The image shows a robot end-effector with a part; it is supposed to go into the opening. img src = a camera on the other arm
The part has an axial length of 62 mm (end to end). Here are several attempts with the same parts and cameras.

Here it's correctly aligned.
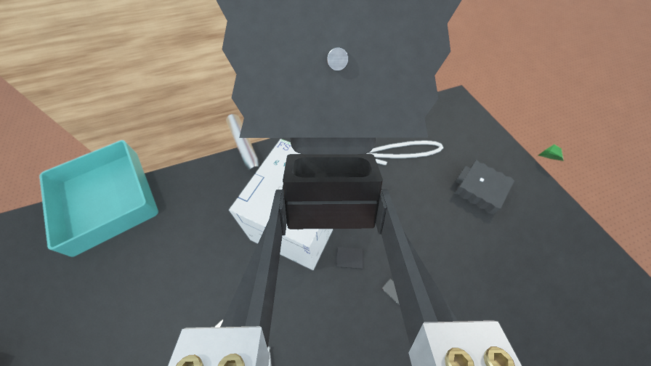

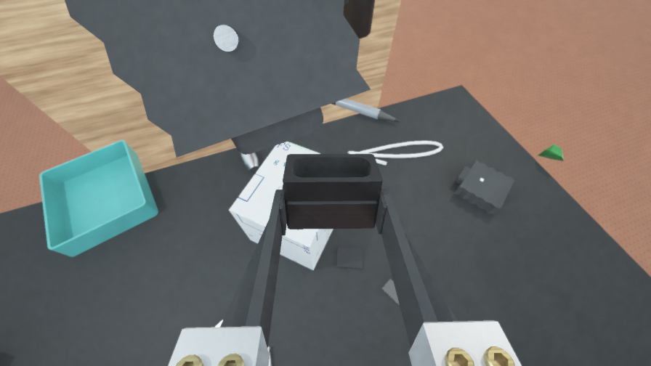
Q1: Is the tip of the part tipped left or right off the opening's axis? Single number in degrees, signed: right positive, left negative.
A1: 19

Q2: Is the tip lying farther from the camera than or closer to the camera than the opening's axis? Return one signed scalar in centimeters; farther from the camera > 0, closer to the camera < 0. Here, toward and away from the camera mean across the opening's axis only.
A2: -0.5

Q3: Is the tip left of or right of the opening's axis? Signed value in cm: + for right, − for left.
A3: -1.7

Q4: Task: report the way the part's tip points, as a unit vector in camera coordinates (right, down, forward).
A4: [0.31, 0.77, 0.55]

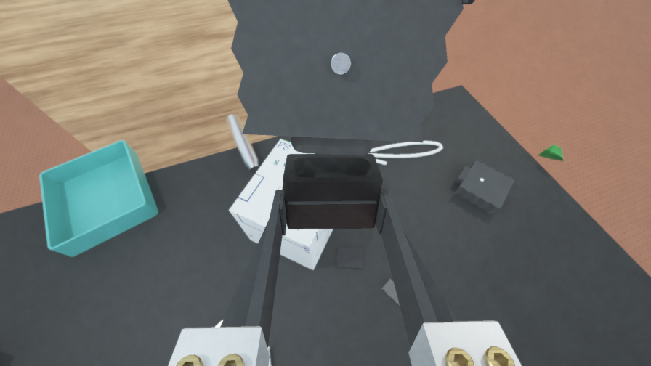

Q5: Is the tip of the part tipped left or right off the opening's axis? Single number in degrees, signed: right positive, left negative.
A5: -3

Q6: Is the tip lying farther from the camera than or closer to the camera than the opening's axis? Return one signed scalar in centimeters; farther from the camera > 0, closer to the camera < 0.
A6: 0.3

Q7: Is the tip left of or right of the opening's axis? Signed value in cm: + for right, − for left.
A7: 0.0

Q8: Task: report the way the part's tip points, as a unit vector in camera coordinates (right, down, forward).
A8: [-0.06, 0.82, 0.57]

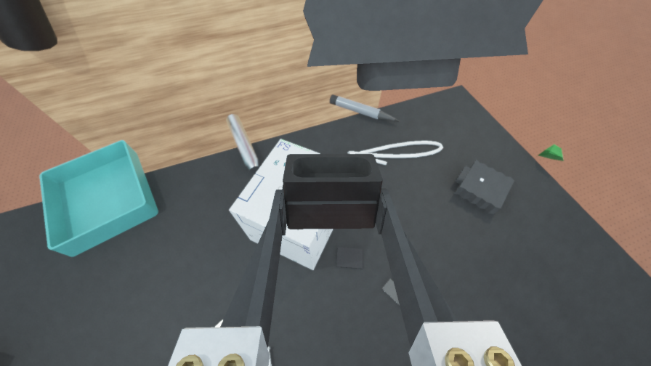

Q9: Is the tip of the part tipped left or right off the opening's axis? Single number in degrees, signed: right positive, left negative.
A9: 5

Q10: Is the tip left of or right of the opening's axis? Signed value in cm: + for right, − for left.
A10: 2.1

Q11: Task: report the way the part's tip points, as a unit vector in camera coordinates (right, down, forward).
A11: [0.05, 0.88, 0.48]

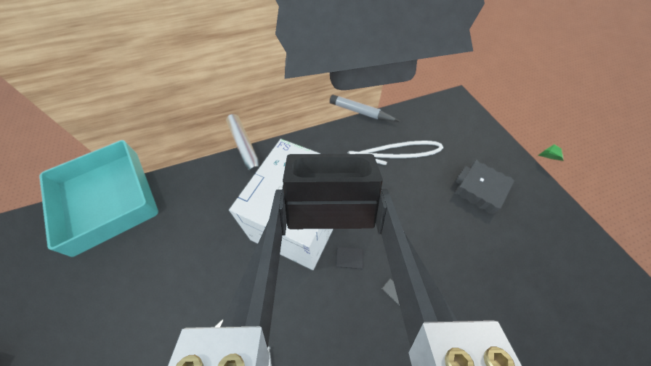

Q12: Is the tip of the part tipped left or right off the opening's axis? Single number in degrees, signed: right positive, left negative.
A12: 6

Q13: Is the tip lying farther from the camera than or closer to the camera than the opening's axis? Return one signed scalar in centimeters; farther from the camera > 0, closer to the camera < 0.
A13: 1.4

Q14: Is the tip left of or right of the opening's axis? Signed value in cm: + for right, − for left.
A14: 1.2

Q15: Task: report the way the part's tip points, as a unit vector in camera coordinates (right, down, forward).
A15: [0.11, 0.75, 0.65]

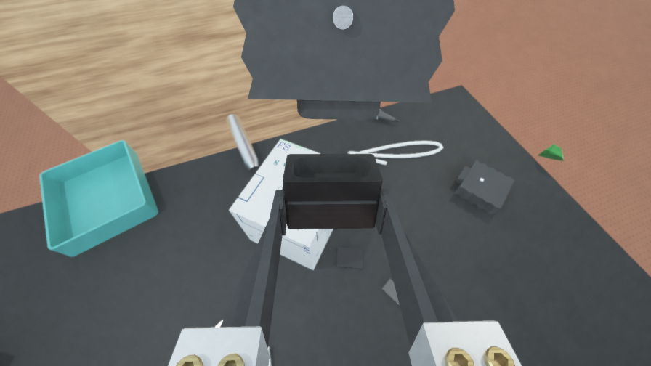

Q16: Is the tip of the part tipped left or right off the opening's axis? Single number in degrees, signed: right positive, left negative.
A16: 0

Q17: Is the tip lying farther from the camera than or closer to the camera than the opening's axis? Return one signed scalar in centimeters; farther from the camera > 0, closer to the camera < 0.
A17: 0.9

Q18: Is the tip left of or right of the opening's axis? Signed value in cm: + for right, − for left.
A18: 0.2

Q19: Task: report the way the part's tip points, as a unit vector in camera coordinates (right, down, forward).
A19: [-0.01, 0.81, 0.58]

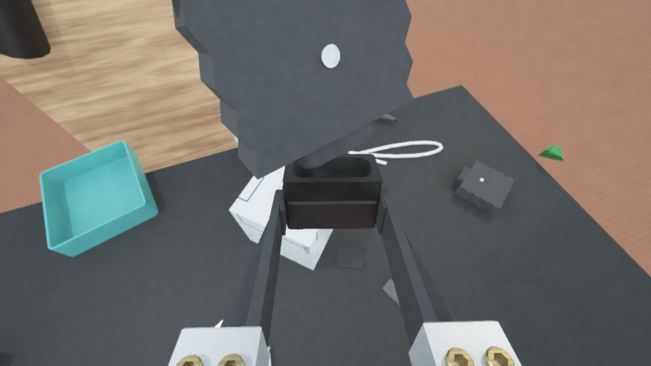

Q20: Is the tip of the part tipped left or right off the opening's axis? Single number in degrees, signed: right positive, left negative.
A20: 14

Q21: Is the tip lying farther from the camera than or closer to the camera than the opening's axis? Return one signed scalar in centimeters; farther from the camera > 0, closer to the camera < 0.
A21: -0.2

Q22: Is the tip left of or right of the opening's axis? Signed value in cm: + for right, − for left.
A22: 0.0

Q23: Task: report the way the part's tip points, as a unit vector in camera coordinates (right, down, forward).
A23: [0.22, 0.79, 0.58]

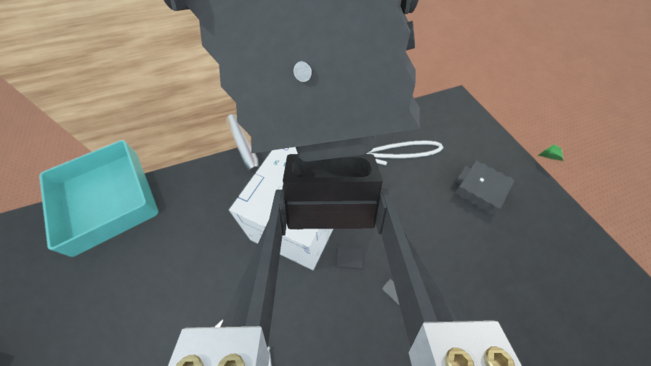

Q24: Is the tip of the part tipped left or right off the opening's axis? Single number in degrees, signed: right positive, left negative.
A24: 17

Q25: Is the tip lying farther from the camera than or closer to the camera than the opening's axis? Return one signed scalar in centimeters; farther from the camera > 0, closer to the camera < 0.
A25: 0.2

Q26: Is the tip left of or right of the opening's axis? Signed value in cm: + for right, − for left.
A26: 0.2

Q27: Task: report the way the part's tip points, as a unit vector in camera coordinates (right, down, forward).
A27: [0.27, 0.83, 0.49]
